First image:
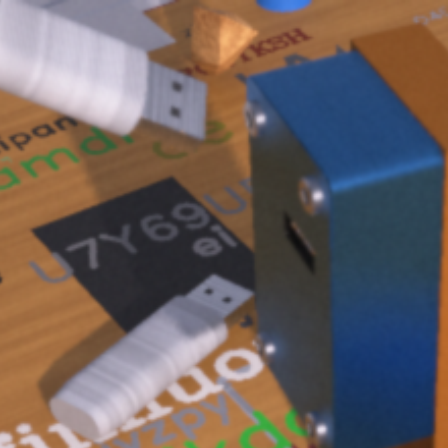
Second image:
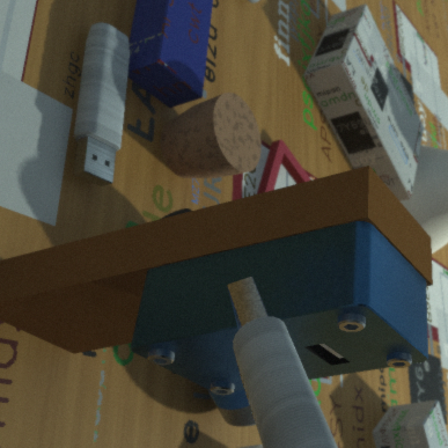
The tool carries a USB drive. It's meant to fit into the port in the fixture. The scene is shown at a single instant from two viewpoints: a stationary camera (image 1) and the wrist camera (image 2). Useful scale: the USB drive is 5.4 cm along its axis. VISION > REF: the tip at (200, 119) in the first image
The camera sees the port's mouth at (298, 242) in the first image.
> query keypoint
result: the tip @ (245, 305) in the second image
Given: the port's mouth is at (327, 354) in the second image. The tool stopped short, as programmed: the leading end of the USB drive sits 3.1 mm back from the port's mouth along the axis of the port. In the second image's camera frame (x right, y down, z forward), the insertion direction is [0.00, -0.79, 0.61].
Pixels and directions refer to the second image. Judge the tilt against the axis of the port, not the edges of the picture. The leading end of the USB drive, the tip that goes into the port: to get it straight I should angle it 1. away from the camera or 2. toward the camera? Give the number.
2
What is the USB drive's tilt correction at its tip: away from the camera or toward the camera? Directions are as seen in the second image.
The tip needs 27° toward the camera.
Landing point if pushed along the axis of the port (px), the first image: (217, 114)
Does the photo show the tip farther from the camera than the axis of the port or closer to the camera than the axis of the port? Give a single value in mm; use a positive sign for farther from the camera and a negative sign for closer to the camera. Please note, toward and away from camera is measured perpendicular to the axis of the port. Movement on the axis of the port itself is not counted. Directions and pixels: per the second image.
-30.9
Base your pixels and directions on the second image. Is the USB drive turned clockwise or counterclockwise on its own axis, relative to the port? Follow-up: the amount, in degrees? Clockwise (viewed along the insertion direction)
25° clockwise
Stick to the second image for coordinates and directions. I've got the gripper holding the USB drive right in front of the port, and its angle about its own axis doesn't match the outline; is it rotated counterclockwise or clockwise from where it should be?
It's rotated 25° clockwise from where it should be.
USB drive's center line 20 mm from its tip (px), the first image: (90, 75)
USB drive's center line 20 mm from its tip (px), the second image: (276, 387)
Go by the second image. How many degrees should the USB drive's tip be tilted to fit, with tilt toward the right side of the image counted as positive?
20°
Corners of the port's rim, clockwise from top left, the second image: (303, 346), (323, 343), (350, 362), (331, 365)
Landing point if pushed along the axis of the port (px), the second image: (247, 288)
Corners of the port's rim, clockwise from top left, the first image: (283, 208), (314, 251), (314, 277), (284, 234)
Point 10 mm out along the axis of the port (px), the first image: (238, 259)
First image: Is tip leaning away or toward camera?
away
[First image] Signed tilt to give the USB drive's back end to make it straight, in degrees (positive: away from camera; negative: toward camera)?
+11°
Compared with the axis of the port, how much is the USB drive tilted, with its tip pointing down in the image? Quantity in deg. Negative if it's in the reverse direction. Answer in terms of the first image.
32
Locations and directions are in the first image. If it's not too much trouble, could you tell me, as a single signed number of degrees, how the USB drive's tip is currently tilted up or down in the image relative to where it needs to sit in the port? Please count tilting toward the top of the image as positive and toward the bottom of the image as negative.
-32°
